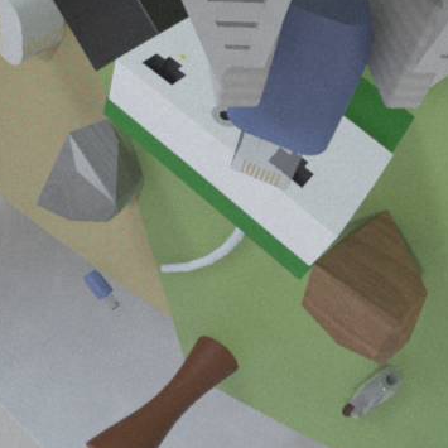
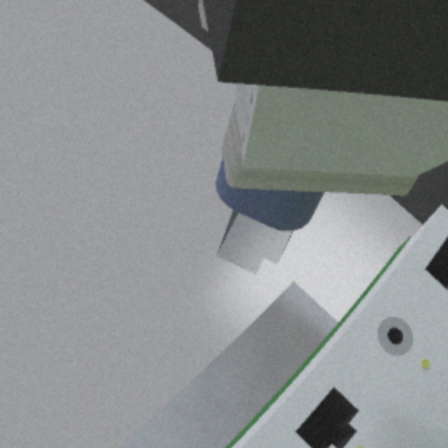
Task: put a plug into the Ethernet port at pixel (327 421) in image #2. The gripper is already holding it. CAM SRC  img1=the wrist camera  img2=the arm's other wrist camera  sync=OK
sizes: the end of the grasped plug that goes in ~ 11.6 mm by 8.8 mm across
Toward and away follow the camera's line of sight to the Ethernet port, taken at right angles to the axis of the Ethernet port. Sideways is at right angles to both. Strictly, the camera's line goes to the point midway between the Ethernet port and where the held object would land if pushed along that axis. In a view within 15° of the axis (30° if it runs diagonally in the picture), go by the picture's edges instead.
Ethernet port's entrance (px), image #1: (291, 167)
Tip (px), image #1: (262, 167)
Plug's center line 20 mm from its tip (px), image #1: (288, 97)
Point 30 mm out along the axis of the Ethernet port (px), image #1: (338, 90)
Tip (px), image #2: (249, 237)
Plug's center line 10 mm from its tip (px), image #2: (266, 197)
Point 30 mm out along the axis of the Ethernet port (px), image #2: (404, 375)
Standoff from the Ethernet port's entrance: 27.7 mm
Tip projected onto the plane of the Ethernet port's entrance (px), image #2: (210, 305)
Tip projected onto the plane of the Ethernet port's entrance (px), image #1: (221, 236)

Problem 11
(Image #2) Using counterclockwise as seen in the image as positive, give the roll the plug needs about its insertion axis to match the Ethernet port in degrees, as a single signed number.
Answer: -17

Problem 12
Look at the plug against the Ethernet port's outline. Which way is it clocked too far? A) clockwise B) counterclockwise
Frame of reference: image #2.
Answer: B

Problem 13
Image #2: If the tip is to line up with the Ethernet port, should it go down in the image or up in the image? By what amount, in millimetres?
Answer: 23.9 mm down

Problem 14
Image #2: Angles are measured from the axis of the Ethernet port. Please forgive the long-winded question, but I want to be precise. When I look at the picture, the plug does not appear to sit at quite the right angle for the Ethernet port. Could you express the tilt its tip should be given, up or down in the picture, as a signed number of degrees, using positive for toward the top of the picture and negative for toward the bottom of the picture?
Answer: +7°

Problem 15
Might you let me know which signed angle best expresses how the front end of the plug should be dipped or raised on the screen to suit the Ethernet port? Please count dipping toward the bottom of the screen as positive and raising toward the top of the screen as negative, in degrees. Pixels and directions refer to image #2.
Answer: -7°

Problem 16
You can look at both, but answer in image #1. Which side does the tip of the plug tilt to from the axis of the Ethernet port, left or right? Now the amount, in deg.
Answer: 5° right

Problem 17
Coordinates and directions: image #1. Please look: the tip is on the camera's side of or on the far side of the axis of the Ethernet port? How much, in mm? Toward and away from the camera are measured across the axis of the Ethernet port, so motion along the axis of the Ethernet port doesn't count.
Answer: 30.8 mm to the camera's side

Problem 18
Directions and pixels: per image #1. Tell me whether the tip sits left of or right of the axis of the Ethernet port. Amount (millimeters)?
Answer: 5.5 mm left

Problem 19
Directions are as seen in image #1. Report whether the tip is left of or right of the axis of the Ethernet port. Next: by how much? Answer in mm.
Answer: 5.5 mm left
